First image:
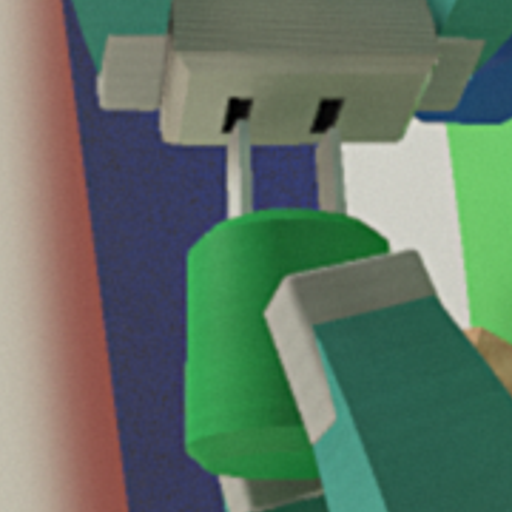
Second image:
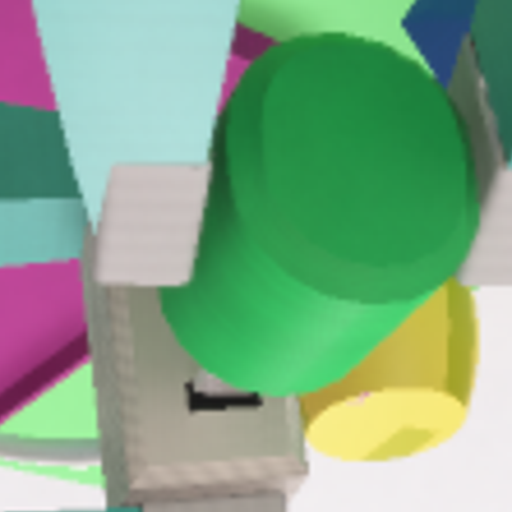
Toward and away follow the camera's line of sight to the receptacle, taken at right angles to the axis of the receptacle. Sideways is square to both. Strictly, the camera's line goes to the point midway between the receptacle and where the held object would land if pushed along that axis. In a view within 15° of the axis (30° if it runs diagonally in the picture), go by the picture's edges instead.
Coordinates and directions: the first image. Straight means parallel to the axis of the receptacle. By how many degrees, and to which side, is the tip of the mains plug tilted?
4° to the right
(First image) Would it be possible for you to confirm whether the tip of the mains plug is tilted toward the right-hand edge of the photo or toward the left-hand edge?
It is tilted toward the right-hand edge.
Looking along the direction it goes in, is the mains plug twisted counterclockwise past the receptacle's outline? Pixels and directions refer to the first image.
No.
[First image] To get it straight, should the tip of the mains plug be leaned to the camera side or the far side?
Lean it 6° to the far side.
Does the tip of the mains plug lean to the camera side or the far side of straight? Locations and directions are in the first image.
It leans to the camera side, by 6°.
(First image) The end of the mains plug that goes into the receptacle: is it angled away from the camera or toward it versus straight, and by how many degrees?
Toward the camera, 6°
